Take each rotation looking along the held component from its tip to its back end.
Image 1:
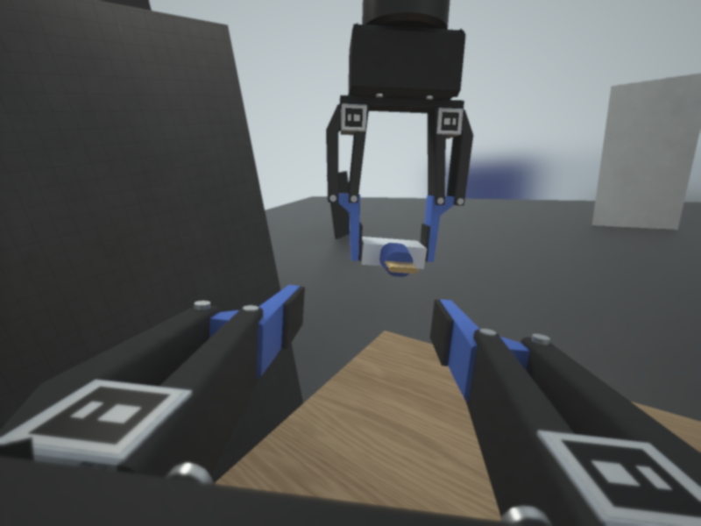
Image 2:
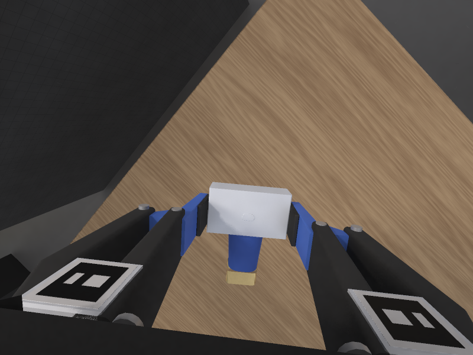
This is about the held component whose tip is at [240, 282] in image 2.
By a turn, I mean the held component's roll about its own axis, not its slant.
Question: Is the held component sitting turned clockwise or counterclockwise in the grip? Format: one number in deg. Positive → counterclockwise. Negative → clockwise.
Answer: -3
